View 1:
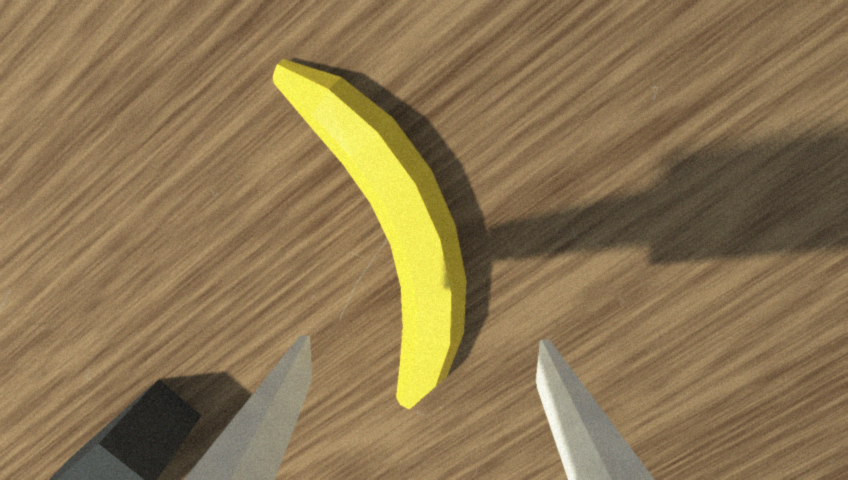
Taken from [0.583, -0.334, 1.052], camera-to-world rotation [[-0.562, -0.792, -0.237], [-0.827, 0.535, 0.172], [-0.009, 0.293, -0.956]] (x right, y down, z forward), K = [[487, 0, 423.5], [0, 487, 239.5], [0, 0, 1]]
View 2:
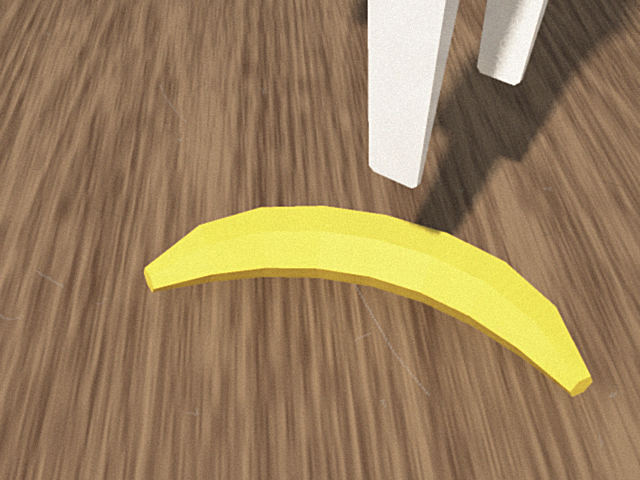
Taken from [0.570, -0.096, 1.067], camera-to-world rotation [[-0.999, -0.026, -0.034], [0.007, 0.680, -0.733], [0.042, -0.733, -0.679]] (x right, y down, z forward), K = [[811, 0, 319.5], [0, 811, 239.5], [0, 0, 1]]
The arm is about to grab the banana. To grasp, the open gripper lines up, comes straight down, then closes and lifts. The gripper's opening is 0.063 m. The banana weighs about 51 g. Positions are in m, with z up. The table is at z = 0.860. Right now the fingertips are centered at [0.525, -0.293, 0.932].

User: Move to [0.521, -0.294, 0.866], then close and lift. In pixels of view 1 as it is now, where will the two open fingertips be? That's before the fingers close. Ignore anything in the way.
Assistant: [354, 277] and [509, 279]

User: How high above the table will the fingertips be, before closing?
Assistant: 0.006 m

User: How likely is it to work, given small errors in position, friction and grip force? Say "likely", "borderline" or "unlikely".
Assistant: likely
